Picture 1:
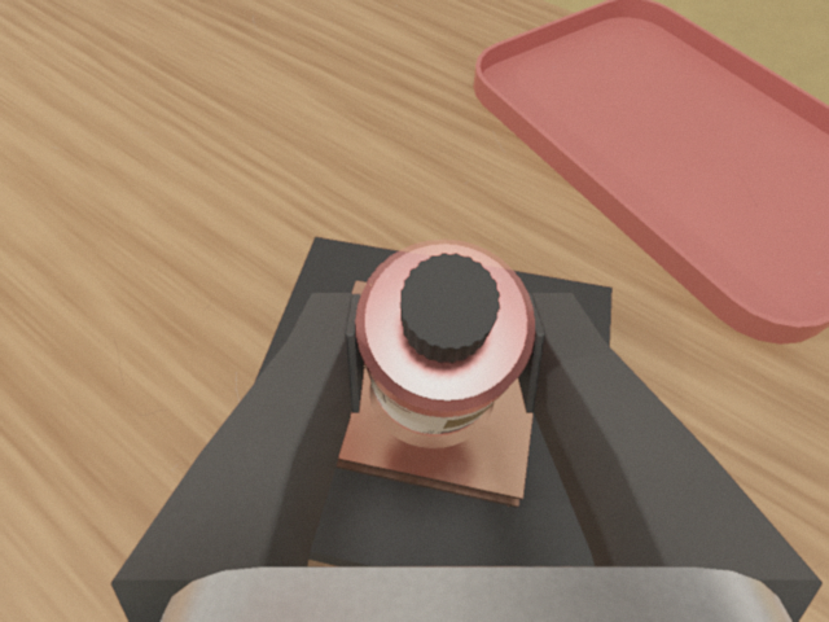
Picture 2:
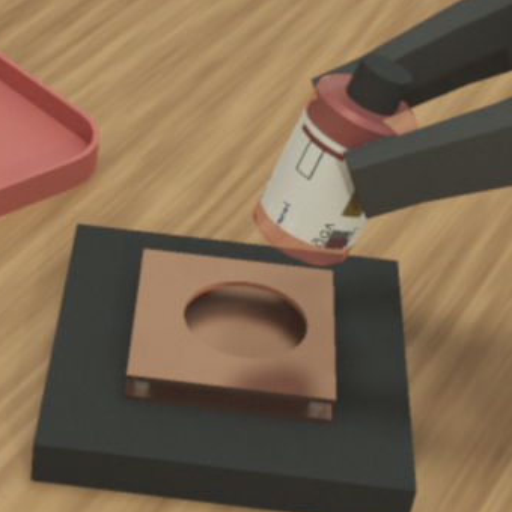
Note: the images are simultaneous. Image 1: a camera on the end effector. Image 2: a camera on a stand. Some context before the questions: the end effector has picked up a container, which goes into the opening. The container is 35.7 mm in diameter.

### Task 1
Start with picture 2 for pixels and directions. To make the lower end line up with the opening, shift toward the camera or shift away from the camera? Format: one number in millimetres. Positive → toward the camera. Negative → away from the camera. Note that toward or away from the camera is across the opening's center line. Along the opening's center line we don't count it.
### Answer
3.5
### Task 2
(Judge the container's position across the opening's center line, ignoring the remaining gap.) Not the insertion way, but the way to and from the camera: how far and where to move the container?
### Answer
3.5 mm closer to the camera
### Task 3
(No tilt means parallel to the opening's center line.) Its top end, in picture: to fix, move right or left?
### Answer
left
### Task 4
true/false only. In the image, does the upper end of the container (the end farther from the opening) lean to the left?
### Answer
false
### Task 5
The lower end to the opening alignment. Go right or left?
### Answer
Left
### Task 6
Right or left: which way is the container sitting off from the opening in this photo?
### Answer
right
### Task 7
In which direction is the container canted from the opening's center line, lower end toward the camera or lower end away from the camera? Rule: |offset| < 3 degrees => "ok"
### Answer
Toward
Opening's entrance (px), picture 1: x=432, y=387
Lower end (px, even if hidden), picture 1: x=434, y=373
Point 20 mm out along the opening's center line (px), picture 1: x=433, y=360
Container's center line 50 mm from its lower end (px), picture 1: x=444, y=326
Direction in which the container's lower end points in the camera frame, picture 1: [-0.01, 0.29, 0.96]
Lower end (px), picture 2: x=298, y=236
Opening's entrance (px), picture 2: x=245, y=318
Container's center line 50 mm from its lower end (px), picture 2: x=363, y=114
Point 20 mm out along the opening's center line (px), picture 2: x=253, y=273
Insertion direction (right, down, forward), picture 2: [-0.06, 0.77, 0.64]
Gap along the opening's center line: 36.3 mm
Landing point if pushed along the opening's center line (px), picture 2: x=283, y=318
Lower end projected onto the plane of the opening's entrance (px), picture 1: x=431, y=423
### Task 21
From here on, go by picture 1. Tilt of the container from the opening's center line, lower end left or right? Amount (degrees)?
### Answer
Left, 2 degrees
